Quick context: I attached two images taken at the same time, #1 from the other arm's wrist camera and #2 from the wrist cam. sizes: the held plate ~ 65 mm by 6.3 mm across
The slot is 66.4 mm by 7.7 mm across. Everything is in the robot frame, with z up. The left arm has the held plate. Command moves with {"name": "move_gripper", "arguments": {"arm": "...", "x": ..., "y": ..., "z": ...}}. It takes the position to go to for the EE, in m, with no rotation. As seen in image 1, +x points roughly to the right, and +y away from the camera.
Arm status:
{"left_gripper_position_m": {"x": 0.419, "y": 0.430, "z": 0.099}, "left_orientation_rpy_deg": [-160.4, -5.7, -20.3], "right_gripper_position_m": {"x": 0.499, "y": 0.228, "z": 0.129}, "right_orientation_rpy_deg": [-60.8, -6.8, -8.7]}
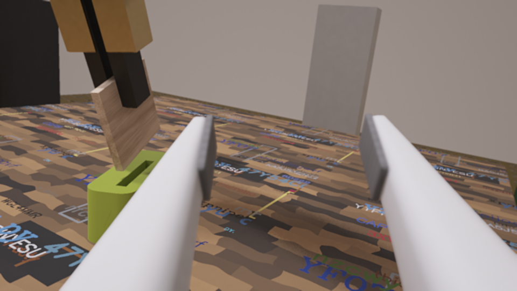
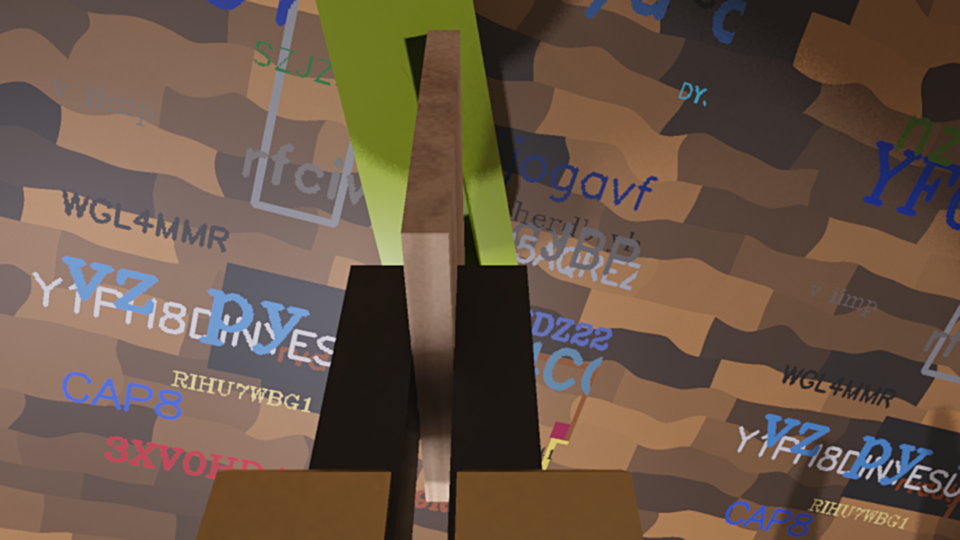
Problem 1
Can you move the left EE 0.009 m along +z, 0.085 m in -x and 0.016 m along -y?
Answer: {"name": "move_gripper", "arguments": {"arm": "left", "x": 0.334, "y": 0.414, "z": 0.108}}
